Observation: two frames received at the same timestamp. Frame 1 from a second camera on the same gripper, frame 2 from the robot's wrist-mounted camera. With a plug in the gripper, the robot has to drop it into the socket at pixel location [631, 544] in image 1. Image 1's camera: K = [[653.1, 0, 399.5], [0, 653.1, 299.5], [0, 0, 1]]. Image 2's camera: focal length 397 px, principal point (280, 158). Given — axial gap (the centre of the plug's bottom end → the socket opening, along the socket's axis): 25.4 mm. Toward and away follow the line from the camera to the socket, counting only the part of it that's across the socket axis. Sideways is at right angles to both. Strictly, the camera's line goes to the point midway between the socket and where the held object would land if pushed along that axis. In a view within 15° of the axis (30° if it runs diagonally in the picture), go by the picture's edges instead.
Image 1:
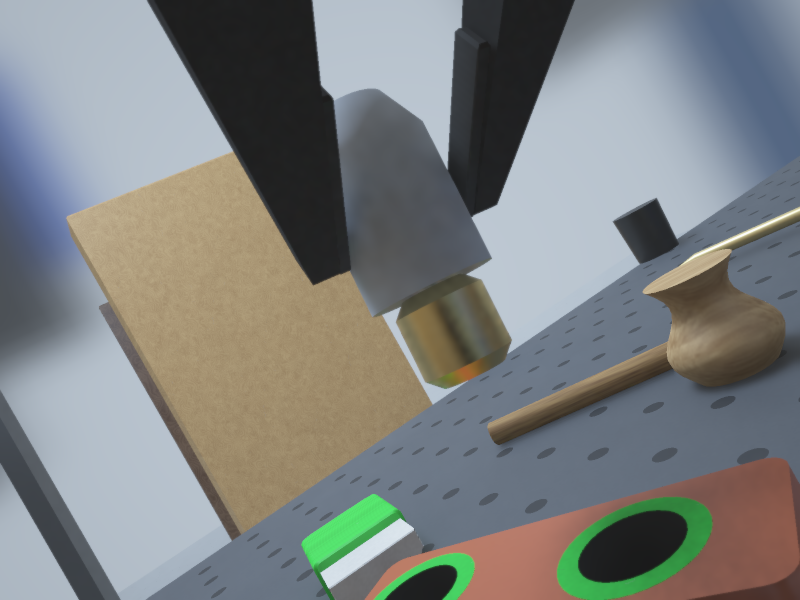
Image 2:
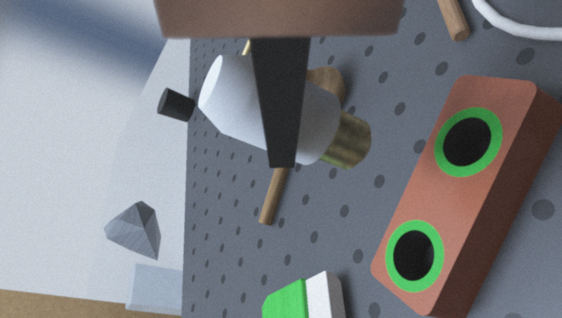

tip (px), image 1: (474, 373)
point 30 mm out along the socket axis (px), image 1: (511, 333)
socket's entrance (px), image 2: (465, 141)
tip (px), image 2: (358, 147)
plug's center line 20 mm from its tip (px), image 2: (296, 120)
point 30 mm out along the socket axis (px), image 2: (391, 102)
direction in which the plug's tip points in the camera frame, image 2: [0.85, 0.33, 0.41]
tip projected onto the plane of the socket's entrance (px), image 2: (420, 173)
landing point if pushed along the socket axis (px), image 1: (559, 524)
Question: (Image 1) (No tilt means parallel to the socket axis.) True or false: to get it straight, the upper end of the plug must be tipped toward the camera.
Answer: True
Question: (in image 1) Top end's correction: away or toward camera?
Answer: toward
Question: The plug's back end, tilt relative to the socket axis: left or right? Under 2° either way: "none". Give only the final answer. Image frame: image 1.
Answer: right
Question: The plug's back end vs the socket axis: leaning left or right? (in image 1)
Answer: right
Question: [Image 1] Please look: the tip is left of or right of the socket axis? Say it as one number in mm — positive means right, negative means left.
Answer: -7
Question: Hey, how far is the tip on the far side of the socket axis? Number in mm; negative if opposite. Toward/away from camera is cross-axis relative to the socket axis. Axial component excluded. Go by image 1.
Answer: 15
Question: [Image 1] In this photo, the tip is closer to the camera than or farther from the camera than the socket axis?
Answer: farther
